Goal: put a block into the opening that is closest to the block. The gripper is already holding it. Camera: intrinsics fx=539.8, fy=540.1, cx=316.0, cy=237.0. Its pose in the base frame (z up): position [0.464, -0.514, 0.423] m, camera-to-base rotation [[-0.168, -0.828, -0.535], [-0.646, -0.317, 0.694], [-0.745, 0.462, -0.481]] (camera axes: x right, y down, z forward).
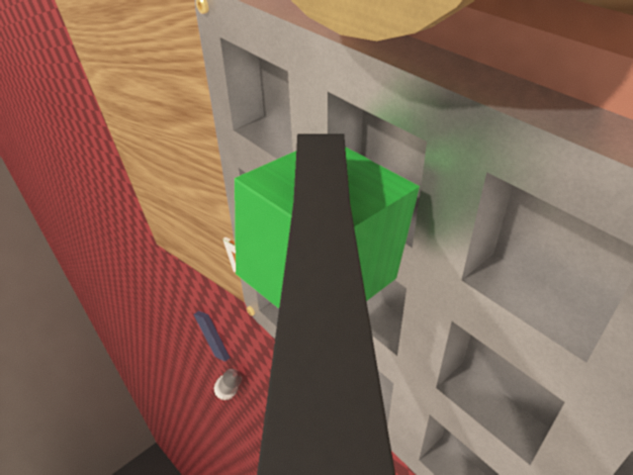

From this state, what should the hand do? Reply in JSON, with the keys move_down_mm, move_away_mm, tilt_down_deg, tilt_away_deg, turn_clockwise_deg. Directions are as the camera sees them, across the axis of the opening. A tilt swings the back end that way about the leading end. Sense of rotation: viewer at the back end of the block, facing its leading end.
{"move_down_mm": -7.0, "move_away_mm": -2.0, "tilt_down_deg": 1, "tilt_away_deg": 8, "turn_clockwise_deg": -2}

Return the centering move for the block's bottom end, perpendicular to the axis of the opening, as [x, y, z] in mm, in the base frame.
[6.8, 2.5, 0.0]

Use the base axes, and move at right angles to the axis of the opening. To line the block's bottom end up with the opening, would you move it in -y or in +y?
+y

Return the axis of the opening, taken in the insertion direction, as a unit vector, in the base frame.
[0.00, 0.00, -1.00]

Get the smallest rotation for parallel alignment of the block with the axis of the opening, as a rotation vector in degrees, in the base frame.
[-6, -6, 0]

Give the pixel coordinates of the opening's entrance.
(370, 170)

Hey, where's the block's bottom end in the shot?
(363, 208)

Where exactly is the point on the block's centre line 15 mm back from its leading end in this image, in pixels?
(322, 232)

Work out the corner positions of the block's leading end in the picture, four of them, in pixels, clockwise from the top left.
(327, 136), (420, 185), (397, 277), (317, 225)

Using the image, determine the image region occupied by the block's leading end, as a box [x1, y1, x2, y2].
[317, 136, 420, 277]

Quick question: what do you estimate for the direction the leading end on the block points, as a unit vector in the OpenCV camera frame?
[0.68, -0.41, 0.60]

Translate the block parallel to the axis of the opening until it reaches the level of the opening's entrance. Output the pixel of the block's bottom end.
(380, 197)

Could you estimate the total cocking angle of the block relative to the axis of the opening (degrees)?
8
